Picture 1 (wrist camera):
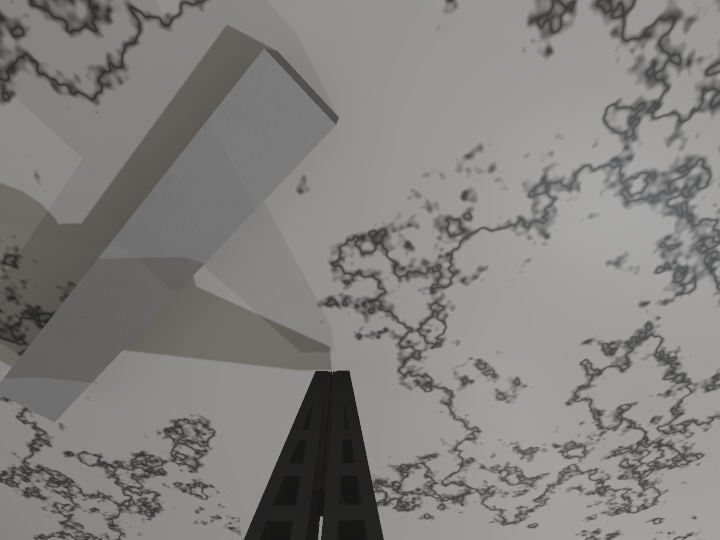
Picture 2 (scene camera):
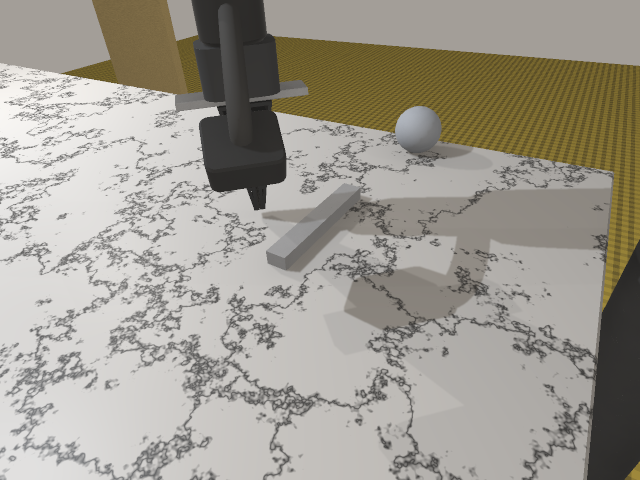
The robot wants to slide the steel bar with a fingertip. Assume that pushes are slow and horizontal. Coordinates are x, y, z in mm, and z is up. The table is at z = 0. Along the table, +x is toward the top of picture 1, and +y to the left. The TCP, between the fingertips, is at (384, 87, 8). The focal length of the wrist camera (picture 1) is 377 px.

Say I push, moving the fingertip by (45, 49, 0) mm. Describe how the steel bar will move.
It slides, and turns counterclockwise by about 20° (seen from above).

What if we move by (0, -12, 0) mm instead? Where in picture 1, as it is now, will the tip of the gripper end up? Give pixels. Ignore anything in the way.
(373, 382)
